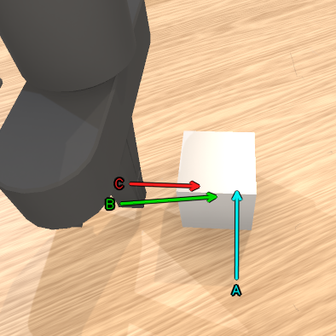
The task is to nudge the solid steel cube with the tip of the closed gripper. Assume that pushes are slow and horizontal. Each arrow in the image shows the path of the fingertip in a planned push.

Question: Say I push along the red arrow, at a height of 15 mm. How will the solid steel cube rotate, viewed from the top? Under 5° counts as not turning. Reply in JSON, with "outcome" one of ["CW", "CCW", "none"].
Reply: {"outcome": "none"}
